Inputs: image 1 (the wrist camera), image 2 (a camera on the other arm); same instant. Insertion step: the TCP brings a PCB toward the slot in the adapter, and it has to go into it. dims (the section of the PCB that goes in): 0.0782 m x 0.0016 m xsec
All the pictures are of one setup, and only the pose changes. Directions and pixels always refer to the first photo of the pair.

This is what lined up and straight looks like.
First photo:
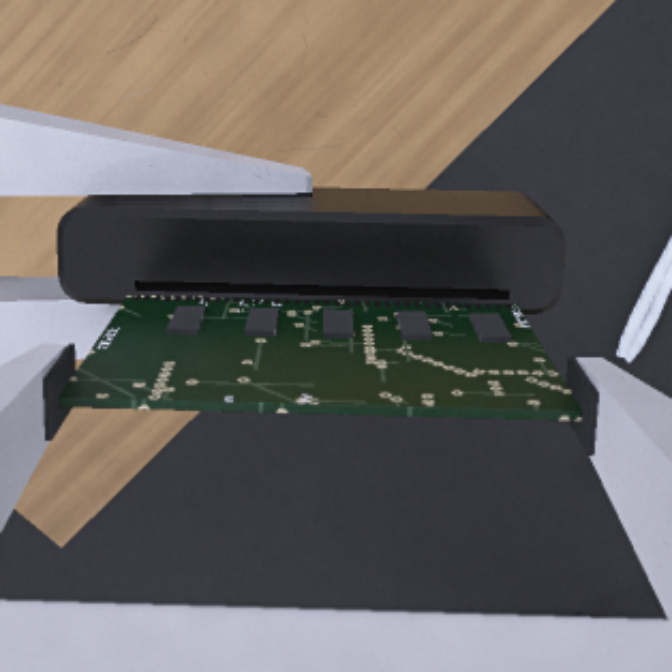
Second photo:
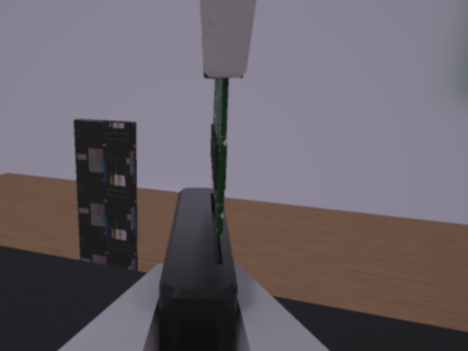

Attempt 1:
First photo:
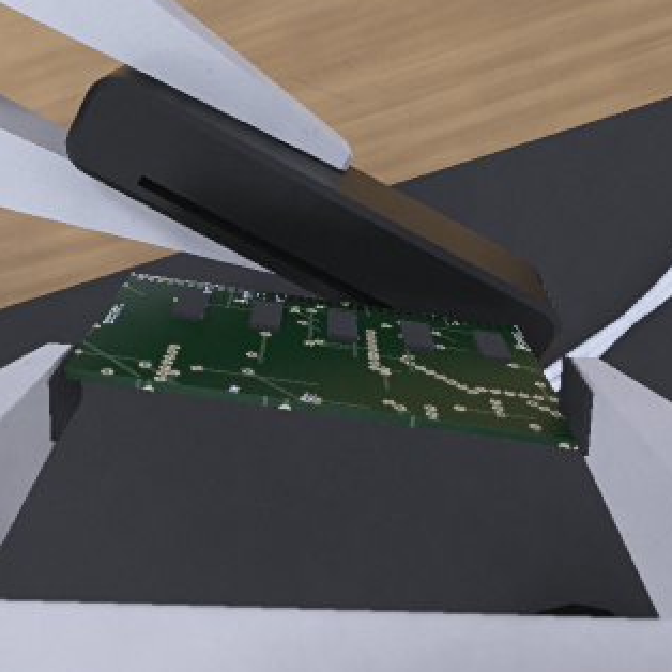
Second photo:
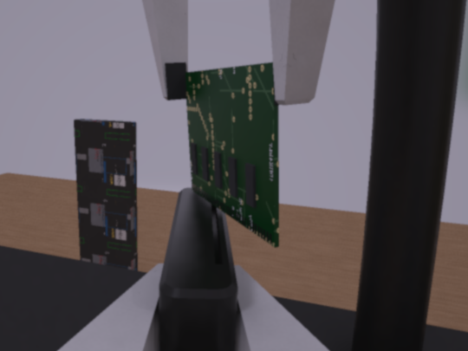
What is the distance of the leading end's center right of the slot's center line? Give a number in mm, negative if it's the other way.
+2.8

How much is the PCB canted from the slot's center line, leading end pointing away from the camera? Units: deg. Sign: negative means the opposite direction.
+4

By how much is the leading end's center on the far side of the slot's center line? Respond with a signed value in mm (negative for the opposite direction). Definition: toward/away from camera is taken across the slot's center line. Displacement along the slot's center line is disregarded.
+5.8

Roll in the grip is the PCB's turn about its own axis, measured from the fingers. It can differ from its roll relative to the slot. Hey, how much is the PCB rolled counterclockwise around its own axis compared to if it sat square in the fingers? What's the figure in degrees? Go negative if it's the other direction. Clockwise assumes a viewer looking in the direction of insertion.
-7

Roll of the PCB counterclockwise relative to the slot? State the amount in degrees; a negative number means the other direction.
+20

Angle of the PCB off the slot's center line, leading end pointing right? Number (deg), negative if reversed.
-2

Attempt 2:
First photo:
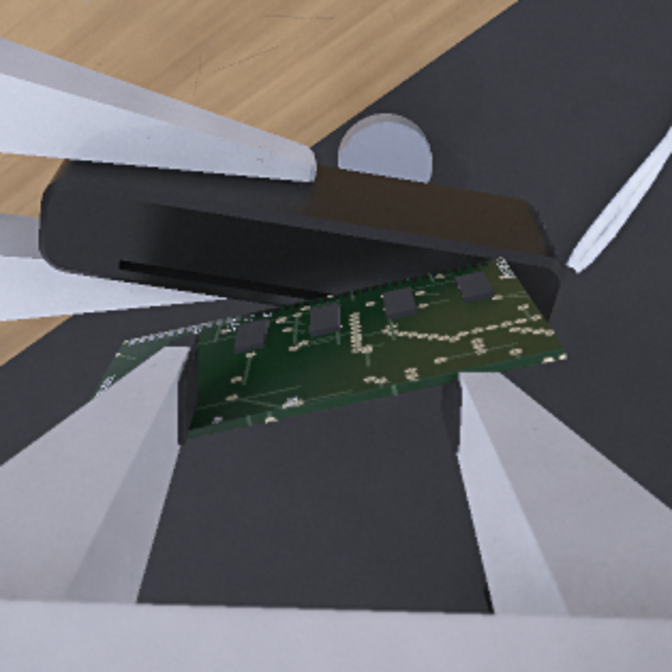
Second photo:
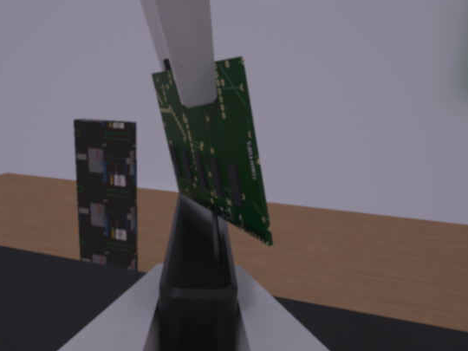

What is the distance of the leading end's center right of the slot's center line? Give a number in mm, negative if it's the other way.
+0.1

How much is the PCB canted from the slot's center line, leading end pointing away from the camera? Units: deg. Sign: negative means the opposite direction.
+13

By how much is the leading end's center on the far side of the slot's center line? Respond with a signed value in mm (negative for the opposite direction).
+0.1

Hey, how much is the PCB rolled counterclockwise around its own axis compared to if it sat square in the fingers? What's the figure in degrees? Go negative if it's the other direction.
+14

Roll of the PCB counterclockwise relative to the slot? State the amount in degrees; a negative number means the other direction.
+23

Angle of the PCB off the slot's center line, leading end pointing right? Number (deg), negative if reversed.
+1
